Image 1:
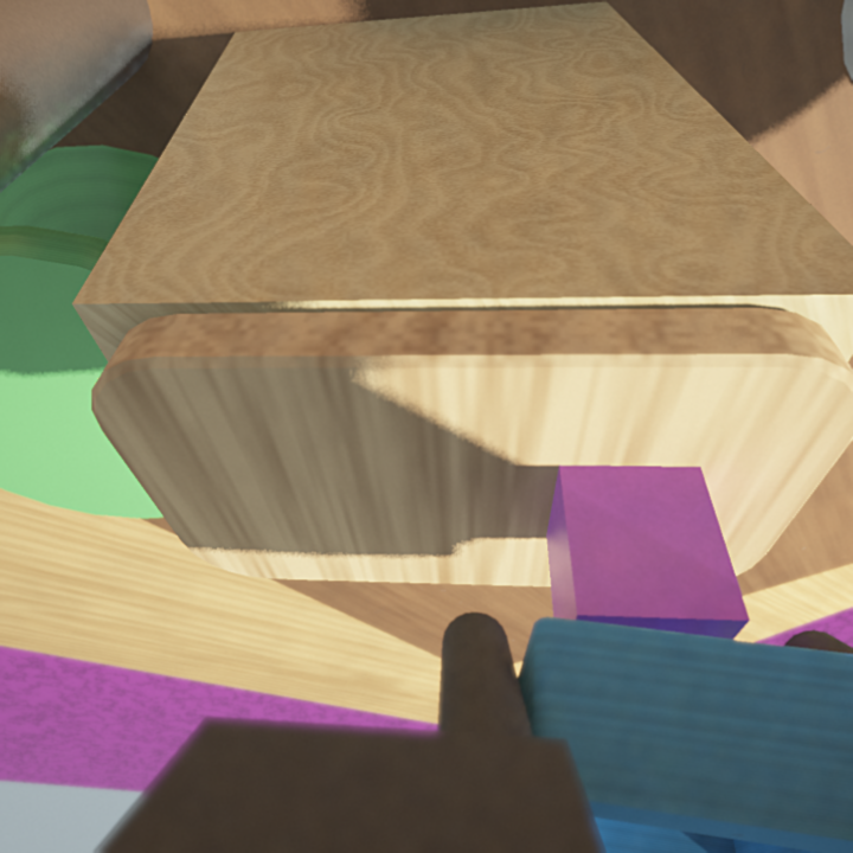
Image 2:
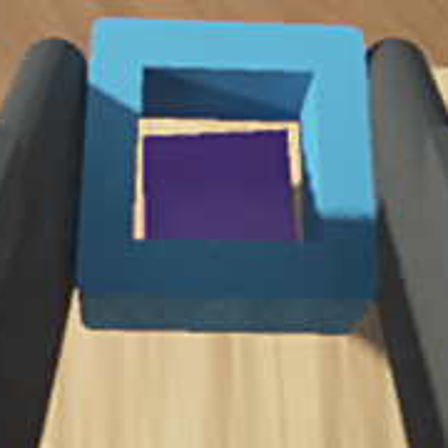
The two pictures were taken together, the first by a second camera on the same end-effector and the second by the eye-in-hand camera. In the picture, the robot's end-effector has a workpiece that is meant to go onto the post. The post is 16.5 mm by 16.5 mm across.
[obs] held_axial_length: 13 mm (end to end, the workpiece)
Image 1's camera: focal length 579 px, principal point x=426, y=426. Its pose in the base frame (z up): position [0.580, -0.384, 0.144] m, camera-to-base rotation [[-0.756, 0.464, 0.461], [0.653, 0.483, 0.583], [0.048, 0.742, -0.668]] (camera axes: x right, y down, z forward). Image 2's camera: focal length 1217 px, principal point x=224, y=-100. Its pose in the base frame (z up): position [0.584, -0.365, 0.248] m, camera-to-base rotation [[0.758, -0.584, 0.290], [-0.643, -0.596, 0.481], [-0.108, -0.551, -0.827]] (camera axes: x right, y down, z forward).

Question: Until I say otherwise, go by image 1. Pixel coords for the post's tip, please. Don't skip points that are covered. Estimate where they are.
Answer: x=644, y=649
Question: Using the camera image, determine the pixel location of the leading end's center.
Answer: x=654, y=689
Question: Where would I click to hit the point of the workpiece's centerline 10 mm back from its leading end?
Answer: x=669, y=804
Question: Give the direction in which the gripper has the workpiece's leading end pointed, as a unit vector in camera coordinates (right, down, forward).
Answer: [0.13, -0.73, 0.67]
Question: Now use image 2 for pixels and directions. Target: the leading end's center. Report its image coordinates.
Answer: x=219, y=198
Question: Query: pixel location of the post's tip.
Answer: x=218, y=202
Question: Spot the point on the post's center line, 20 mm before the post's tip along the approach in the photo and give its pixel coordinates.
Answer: x=217, y=128
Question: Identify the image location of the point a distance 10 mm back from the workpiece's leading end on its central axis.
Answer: x=226, y=164
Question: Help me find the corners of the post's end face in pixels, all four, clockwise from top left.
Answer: x=141, y=135, x=288, y=128, x=300, y=274, x=143, y=282
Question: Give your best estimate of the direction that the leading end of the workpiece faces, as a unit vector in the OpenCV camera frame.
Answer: [-0.07, 0.54, 0.84]
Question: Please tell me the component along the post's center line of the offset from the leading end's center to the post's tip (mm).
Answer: 5
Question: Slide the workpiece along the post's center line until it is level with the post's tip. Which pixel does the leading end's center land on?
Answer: x=219, y=213
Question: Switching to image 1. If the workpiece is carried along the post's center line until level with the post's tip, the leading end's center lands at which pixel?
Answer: x=646, y=645
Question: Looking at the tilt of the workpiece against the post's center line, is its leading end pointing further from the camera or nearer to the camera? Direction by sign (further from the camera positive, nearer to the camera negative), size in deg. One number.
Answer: 2.2
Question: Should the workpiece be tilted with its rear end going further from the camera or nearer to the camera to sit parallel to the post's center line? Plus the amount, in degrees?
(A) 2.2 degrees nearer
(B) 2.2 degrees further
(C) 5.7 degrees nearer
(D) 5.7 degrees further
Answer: B
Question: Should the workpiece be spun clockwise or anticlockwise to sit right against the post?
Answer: anticlockwise
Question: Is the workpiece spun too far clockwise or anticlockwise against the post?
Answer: clockwise
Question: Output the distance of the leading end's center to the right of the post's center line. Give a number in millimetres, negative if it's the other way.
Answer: 0
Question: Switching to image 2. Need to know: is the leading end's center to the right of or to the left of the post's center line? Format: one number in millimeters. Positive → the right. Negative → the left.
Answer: 0
